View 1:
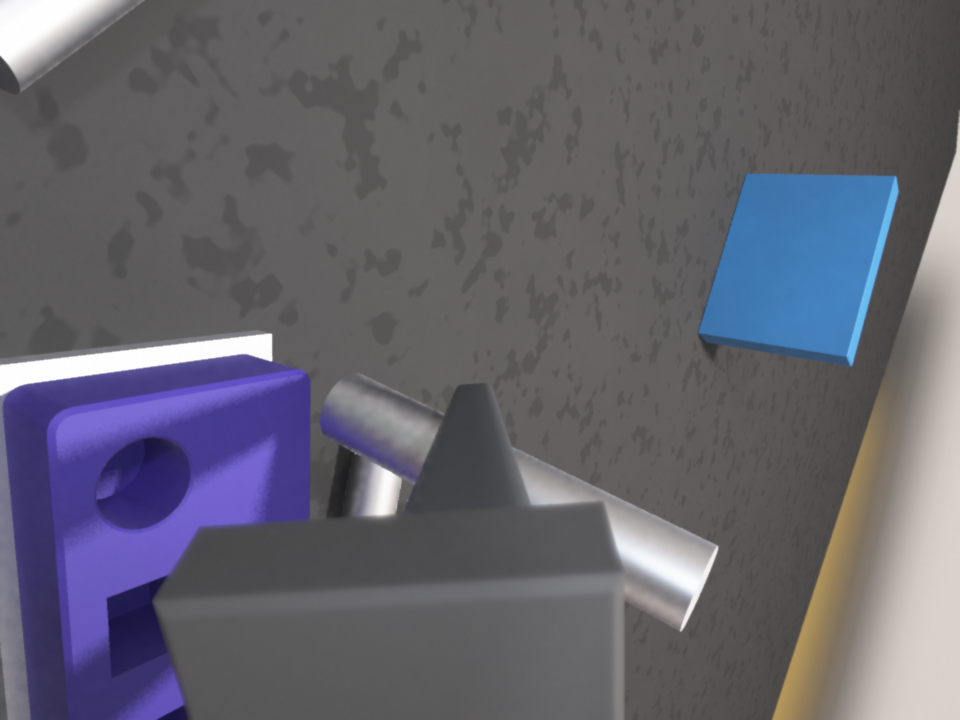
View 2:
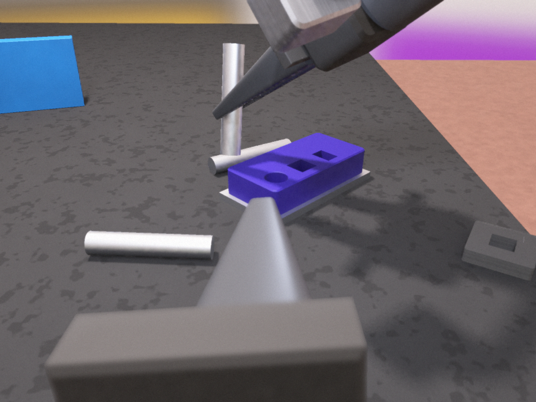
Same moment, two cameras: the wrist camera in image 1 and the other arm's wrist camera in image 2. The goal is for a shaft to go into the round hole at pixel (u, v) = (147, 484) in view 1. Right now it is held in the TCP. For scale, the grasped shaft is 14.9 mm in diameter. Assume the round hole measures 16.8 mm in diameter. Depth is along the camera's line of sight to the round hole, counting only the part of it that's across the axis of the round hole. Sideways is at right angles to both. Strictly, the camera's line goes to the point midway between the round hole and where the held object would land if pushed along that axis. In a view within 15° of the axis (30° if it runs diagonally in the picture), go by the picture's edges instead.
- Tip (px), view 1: (345, 406)
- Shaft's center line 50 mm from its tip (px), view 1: (555, 514)
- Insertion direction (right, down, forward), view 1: [-0.78, -0.18, 0.61]
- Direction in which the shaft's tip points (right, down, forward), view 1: [-0.83, -0.35, 0.43]
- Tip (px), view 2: (230, 154)
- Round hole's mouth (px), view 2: (276, 176)
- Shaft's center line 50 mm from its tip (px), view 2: (232, 83)
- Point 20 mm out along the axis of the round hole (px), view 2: (276, 150)
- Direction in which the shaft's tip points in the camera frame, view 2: [-0.05, 0.96, 0.26]
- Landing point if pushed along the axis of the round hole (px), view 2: (230, 164)
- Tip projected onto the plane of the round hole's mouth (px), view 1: (320, 398)
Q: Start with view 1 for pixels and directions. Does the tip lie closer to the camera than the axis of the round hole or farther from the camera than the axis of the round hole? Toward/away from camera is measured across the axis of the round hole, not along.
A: Farther
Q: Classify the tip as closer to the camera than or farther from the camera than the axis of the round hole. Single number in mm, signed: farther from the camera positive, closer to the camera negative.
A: 27
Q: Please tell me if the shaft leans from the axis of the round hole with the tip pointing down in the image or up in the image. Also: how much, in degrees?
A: Up, 6°
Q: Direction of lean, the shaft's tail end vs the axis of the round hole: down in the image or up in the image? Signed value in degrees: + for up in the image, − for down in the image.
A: -6
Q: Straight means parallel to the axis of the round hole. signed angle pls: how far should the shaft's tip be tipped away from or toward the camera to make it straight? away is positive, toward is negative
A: +13°
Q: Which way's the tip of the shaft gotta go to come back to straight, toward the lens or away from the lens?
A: Away
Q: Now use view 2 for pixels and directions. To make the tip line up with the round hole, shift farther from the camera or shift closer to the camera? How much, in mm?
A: Closer, 22 mm
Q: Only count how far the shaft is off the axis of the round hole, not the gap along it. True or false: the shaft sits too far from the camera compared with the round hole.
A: True
